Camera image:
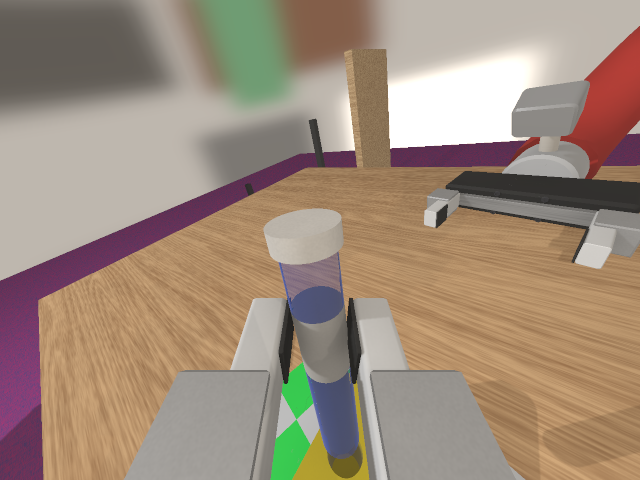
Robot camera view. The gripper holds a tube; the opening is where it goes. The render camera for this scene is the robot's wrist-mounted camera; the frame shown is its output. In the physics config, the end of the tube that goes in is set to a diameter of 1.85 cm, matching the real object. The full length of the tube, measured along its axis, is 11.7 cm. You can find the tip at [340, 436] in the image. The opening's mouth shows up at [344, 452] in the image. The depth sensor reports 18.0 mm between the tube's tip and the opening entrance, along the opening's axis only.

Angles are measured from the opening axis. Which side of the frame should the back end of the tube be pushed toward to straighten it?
Right

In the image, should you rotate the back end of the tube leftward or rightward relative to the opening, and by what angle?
Rightward, 3°

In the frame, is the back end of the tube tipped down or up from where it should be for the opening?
up

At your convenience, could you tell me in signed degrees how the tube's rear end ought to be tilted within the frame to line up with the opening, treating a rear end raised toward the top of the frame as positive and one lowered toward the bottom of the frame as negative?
-10°

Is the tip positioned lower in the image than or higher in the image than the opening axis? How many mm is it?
2.9 mm higher

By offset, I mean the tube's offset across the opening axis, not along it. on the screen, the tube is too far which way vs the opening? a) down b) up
b

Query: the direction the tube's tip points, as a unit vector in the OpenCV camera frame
[0.13, 0.89, 0.43]

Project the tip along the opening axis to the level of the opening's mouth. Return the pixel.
[341, 445]
